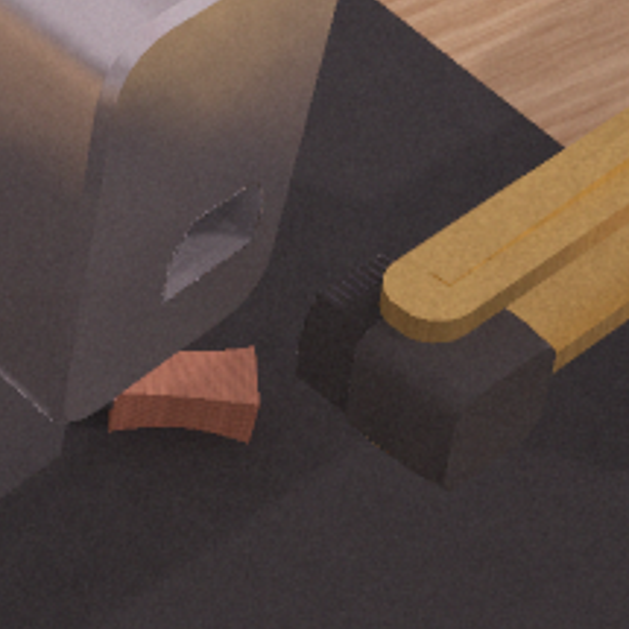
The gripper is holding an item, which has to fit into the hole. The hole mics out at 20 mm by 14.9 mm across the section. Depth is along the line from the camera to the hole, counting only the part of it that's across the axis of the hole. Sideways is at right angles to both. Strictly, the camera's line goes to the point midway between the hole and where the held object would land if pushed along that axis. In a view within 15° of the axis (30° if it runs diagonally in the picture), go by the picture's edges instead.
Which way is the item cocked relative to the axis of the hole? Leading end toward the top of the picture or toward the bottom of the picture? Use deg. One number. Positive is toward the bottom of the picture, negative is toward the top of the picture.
1.7
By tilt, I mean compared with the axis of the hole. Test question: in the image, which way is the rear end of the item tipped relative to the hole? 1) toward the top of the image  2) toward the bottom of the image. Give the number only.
1
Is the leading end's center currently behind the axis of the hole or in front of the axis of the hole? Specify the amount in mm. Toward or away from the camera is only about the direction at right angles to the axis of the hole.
Behind, 3 mm
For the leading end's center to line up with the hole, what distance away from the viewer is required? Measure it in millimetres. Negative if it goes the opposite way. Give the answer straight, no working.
-3
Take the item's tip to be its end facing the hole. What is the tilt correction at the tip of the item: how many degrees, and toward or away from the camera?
7.5° toward the camera
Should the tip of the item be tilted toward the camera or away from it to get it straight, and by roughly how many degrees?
Toward the camera, 7.5°
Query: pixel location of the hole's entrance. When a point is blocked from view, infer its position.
(216, 237)
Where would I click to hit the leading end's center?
(345, 307)
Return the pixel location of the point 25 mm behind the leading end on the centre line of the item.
(484, 408)
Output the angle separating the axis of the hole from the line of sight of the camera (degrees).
68.2°
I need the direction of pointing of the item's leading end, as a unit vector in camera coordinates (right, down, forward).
[-0.60, -0.47, 0.65]
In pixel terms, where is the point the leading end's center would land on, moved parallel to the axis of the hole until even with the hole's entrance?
(235, 222)
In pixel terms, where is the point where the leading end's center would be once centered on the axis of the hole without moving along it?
(325, 323)
